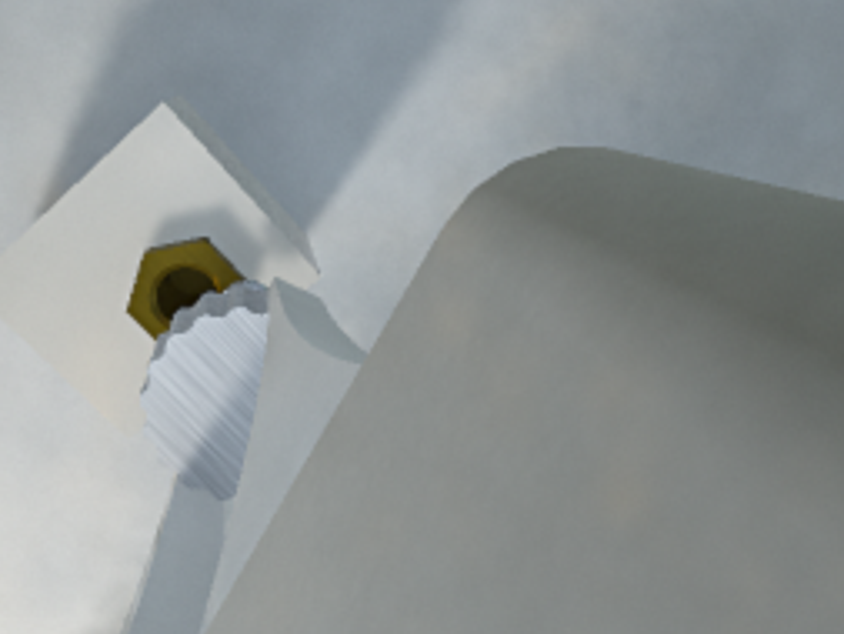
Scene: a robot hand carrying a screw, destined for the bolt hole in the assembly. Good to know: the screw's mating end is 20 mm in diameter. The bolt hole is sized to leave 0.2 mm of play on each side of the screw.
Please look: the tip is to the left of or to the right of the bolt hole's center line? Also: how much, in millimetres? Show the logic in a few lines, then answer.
Tip at [248, 309], bolt hole at [186, 299]
Gap along the axis ≈ 7.4 mm
Pushed straight in, it lands at [248, 301]
Its miss has a component of 61.3 px to the right
Scale that way ≈ 3.08 px/mm
Offset = 61.3 / 3.08 = 19.9 mm
=> right, 19.9 mm

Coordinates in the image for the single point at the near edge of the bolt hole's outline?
[190, 269]

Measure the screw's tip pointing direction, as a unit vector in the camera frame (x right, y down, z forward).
[-0.01, -0.28, 0.96]
